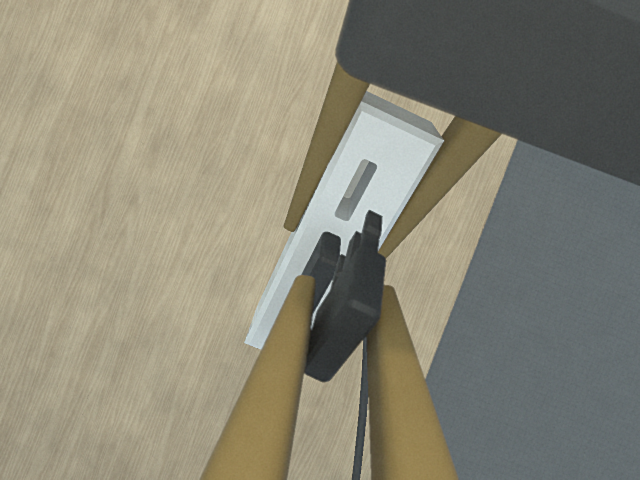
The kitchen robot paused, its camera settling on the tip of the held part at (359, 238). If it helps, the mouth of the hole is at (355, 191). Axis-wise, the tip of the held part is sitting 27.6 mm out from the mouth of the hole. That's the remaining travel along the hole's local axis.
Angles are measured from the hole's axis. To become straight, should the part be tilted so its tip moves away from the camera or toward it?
It should be tilted so its tip moves away from the camera.
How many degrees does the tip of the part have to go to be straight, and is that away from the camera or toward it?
5.3°, away from the camera
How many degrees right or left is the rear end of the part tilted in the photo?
6.3° left.
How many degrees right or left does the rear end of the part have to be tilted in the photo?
6.3° right.
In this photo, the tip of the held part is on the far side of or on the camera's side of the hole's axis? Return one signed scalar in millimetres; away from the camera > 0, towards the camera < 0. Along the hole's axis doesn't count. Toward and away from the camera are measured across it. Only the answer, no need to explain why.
3.4
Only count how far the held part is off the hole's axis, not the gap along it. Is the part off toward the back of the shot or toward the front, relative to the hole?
Toward the back
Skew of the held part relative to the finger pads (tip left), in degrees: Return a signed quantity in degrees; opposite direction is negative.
-5.7
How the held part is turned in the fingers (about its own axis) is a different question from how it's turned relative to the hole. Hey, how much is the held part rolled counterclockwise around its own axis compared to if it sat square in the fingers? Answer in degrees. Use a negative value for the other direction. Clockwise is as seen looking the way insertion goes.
-20.3
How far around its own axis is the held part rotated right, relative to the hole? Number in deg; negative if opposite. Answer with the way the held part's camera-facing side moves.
1.5
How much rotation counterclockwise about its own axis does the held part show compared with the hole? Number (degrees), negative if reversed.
-1.5
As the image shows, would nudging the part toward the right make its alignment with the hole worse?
Yes
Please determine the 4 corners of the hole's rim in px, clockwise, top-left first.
(362, 157), (378, 165), (348, 222), (333, 215)
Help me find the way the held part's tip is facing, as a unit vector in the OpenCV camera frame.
[0.20, -0.54, 0.82]
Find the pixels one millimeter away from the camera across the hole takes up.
2.8
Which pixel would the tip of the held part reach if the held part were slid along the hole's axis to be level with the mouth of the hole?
(359, 200)
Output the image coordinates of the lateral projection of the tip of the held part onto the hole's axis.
(354, 227)
